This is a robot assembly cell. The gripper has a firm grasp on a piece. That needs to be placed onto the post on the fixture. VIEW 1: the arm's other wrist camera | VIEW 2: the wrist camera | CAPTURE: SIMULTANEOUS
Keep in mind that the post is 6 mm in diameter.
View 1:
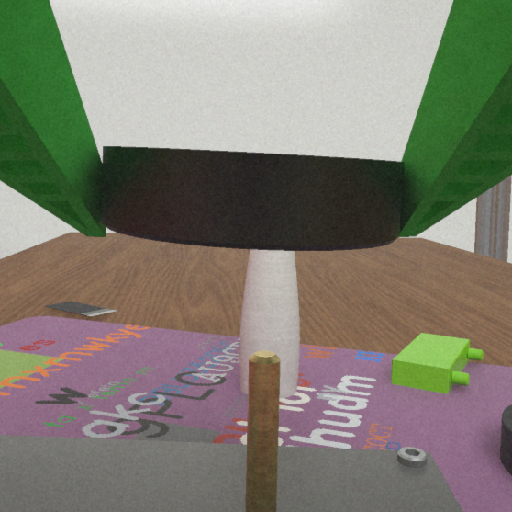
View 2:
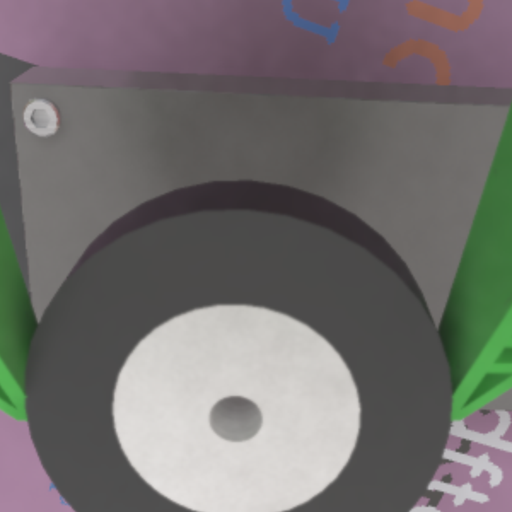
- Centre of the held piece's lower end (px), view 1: [249, 229]
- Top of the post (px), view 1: [264, 353]
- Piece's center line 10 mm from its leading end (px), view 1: [252, 171]
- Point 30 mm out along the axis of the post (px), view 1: [268, 194]
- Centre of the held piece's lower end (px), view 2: [241, 369]
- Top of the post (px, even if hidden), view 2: [223, 336]
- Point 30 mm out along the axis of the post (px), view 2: [214, 438]
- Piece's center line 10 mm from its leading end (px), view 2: [237, 407]
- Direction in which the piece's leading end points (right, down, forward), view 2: [0.05, -0.48, 0.87]
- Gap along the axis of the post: 24 mm
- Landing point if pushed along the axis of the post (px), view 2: [244, 296]
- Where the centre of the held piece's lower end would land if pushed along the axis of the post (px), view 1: [246, 365]
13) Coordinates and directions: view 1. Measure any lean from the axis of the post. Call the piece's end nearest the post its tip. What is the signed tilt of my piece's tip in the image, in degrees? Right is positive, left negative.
-2°
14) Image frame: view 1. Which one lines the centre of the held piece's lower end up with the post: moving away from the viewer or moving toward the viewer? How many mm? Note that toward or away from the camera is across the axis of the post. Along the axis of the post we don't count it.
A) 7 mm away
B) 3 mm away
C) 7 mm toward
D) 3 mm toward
A
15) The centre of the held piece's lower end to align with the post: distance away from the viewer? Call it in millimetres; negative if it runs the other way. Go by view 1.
+7
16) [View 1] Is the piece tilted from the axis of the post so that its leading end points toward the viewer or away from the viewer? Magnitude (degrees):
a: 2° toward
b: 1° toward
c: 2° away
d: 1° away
c
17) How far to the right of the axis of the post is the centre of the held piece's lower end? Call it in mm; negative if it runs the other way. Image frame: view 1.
-3
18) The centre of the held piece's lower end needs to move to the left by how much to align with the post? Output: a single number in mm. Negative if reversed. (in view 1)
-3
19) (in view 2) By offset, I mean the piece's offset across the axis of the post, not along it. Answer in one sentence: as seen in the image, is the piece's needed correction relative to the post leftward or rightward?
Its needed correction is leftward.
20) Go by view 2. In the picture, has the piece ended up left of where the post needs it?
No
